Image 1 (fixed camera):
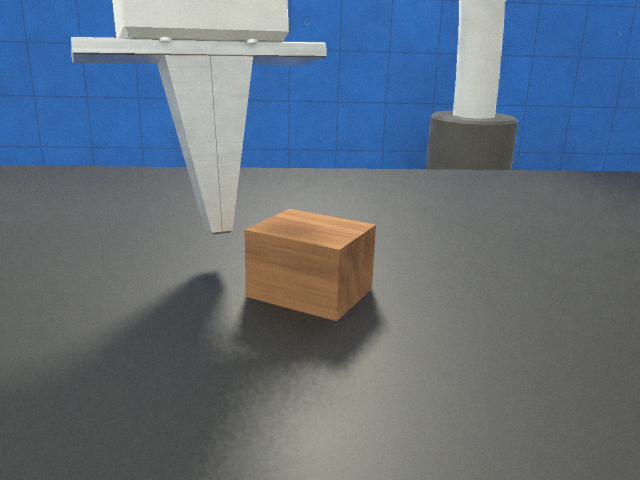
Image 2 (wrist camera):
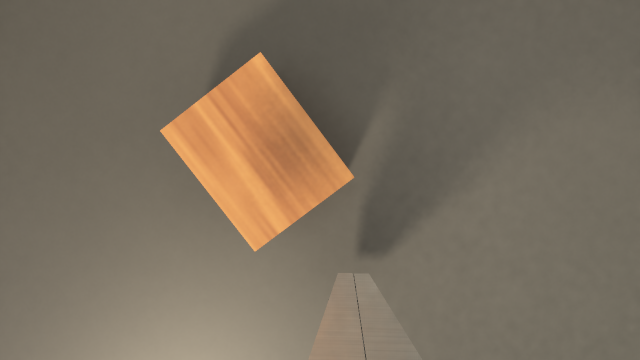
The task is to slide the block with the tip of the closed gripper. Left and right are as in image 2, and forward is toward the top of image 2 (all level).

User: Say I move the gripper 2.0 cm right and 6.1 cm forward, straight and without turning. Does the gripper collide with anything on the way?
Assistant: No
